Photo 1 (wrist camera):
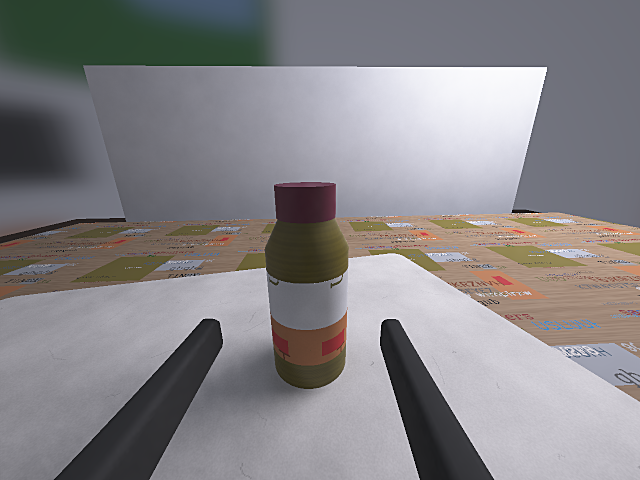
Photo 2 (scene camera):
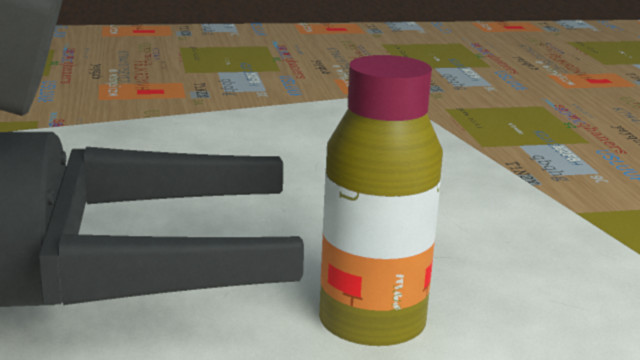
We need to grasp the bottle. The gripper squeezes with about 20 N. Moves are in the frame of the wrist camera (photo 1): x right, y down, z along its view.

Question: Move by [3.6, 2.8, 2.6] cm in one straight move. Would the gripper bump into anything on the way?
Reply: Yes

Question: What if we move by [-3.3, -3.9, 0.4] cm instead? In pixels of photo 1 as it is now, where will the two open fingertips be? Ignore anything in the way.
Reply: [145, 235] and [296, 234]

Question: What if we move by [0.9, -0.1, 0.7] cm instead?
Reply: [249, 323] and [397, 324]
